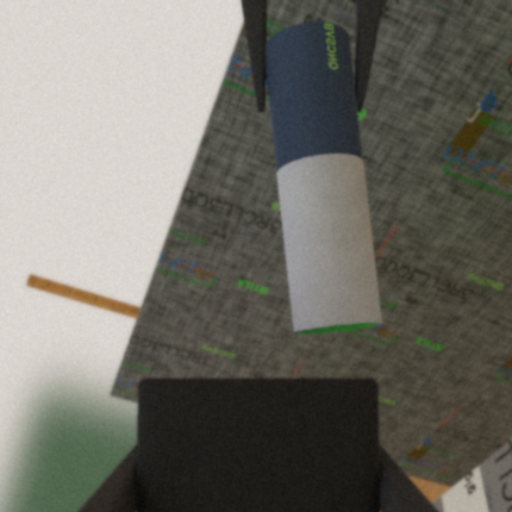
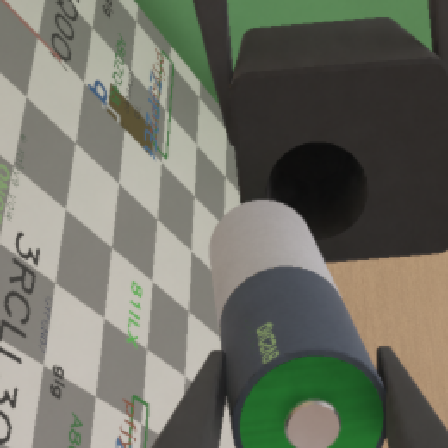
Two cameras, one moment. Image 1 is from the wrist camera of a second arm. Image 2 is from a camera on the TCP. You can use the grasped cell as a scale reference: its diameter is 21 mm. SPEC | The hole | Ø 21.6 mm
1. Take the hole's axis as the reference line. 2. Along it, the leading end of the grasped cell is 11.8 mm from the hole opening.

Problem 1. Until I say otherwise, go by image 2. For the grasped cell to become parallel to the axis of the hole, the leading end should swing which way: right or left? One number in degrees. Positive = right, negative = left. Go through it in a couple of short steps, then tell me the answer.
Leading end at (261, 249)
50 mm back along its center line: (292, 356)
If it were straight, that would be at (257, 362)
The difference has a component of 35.0 px right
At about 6.64 px/mm, that's 35.0 / 6.64 = 5.3 mm
Its rear end leans asin(5.3 / 50) = 6° that way, so its leading end points left
Final answer: 6

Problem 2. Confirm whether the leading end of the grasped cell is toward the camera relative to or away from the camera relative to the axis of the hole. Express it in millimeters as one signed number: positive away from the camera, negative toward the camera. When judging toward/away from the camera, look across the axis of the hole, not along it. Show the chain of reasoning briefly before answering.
Image 2: leading end at (261, 249), hole at (317, 191)
Image 1: leading end at (337, 329), hole at (286, 378)
Let g be the gap along the axis, d the offset away from image 2's camera, and s the offset to the right in image 2
s ≈ -12.4 mm
In image 2 it looks 9.6 mm out along the axis: 0.29 g + 0.95 d + 0.11 s = 9.6
In image 1 it looks 11.8 mm out along the axis: 1.0 g = 11.8
Solving: g = 11.8 mm, d = 7.9 mm
Final answer: 7.9

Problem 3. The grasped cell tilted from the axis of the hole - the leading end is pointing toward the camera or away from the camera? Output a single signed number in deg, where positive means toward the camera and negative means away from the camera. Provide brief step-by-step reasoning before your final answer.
If it were straight, the grasped cell would be seen about 20° from end-on
It's seen about 20° from end-on
Its rear end leans 20 - 20 = 0°
Final answer: 0

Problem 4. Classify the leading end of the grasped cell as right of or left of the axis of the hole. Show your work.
Leading end at (261, 249), hole at (317, 191)
Gap along the axis ≈ 11.8 mm
Pushed straight in, it lands at (261, 230)
Its miss has a component of 58.3 px left
Scale that way ≈ 4.69 px/mm
Offset = 58.3 / 4.69 = 12.4 mm
Final answer: Left

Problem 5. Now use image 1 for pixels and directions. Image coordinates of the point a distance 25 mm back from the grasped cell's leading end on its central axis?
(326, 226)

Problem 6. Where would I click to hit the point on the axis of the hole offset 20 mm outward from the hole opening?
(286, 290)

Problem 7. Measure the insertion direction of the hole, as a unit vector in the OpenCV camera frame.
[0.00, 1.00, -0.05]

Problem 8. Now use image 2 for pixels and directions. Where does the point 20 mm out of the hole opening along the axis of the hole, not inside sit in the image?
(322, 220)

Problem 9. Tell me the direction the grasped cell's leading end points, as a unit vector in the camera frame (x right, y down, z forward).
[-0.12, -0.25, 0.96]

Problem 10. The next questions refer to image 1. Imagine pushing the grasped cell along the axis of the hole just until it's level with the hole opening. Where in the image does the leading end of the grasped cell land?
(338, 378)

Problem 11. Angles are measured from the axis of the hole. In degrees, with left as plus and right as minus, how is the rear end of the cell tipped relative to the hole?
+6°

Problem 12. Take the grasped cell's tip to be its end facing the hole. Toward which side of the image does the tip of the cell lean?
Right
